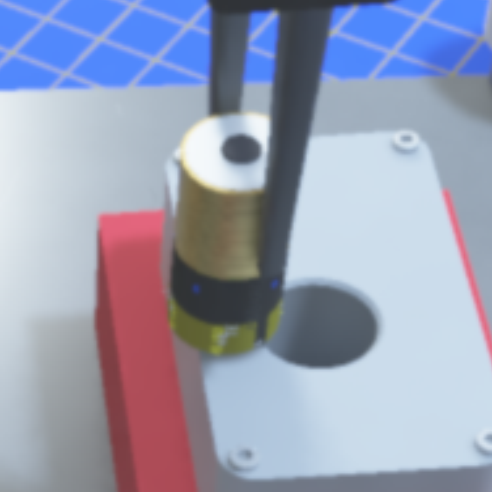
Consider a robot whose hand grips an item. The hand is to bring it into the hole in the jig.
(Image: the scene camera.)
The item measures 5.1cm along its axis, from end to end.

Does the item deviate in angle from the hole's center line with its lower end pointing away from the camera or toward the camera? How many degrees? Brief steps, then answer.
If it were straight, the item would be seen about 46° from end-on
It's seen about 44° from end-on
Its top leans 46 - 44 = 2° toward the camera, so its lower end points away from the camera
=> 2 degrees away
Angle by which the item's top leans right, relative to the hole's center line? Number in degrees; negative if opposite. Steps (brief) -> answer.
Lower end at [223, 314]
50 mm back along its center line: [241, 151]
If it were straight, that would be at [239, 146]
The difference has a component of 2.2 px right
At about 4.72 px/mm, that's 2.2 / 4.72 = 0.5 mm
Its top leans asin(0.5 / 50) = 1° that way, so its lower end points left
=> 1
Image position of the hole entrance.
[317, 322]
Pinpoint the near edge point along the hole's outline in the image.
[312, 365]
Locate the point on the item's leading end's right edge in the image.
[279, 320]
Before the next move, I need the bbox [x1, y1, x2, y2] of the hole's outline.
[256, 280, 378, 365]
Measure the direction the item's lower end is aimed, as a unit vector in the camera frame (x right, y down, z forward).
[0.07, 0.59, 0.81]
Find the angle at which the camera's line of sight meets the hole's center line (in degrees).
46
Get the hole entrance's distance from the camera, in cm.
52.5 cm
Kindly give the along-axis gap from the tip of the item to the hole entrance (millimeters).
2.4
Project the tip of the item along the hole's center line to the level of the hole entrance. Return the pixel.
[222, 322]
